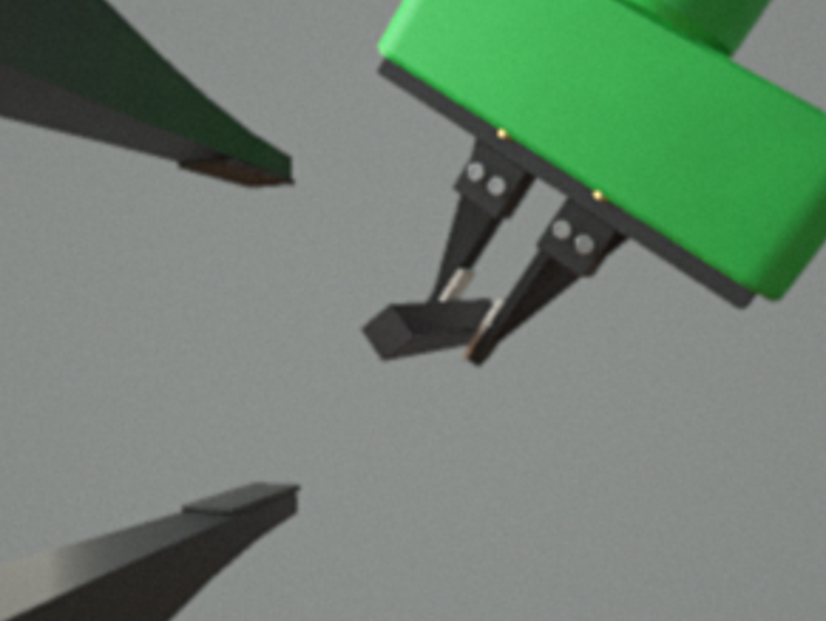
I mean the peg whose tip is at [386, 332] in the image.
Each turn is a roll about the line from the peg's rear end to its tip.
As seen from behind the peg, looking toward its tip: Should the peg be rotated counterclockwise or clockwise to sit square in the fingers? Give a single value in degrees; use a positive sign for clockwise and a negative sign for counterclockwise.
18
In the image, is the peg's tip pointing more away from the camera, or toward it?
toward
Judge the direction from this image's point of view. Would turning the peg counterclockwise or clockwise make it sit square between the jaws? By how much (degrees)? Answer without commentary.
18° counterclockwise
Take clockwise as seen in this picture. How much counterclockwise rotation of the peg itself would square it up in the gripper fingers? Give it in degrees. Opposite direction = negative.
18
